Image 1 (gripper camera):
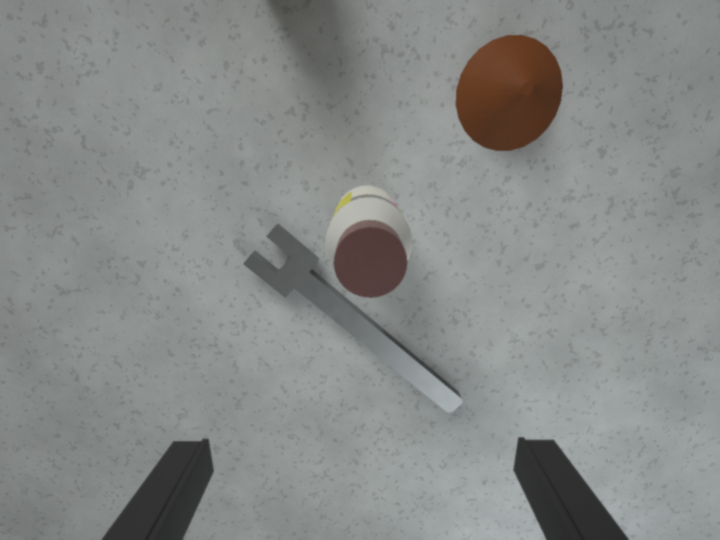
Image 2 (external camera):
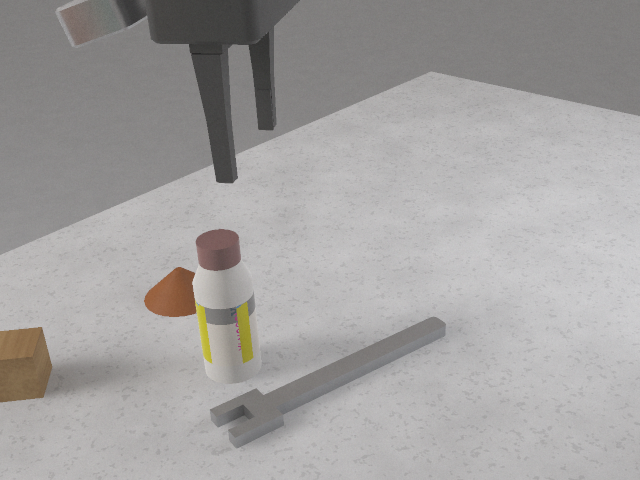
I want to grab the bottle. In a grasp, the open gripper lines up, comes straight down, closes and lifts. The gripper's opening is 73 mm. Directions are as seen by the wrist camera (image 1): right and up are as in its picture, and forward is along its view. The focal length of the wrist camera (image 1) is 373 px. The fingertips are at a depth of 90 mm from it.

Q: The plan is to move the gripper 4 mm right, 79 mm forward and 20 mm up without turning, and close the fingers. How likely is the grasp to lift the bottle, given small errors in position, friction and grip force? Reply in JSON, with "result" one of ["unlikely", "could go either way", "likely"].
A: {"result": "unlikely"}

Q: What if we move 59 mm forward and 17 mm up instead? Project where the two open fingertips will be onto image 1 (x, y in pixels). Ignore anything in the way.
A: (270, 338) and (453, 337)

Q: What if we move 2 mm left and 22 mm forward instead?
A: (234, 418) and (478, 417)
